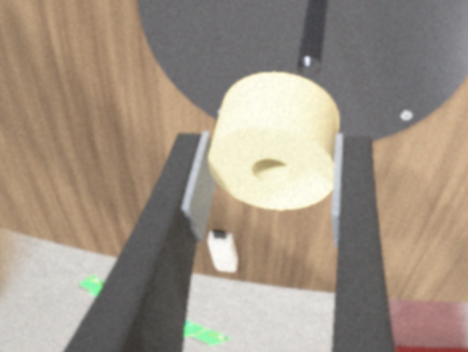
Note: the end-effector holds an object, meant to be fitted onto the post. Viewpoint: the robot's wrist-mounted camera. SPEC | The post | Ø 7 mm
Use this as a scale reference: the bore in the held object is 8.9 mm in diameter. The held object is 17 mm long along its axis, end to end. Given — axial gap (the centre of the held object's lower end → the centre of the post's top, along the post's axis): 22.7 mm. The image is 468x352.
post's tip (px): (308, 70)
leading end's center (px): (280, 116)
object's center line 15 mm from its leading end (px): (272, 164)
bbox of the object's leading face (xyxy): [222, 72, 338, 155]
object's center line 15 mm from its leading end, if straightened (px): (272, 164)
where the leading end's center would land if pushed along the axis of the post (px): (290, 57)
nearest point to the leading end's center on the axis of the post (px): (300, 130)

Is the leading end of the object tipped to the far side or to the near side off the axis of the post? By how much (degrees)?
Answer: 0 degrees

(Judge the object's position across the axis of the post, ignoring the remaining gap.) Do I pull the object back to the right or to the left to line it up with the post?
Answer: right

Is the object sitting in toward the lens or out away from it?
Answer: in

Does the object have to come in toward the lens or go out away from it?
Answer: out
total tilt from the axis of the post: 0 degrees
